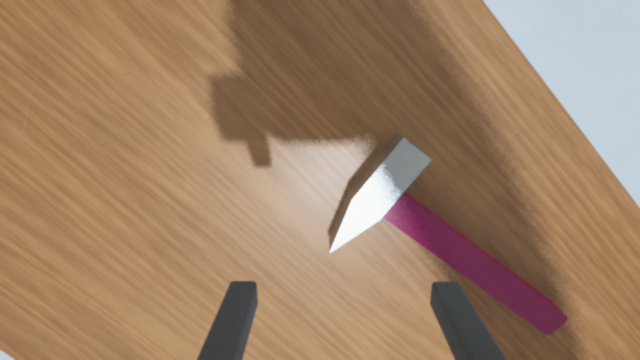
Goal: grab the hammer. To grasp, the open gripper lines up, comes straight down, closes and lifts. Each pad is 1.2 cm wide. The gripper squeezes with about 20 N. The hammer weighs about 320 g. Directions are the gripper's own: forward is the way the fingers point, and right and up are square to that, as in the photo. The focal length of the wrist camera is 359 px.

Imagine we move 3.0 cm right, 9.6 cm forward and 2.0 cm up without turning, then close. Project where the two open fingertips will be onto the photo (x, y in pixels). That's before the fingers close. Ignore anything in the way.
[327, 179] and [437, 179]

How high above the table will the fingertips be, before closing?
1.3 cm

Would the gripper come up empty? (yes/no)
no
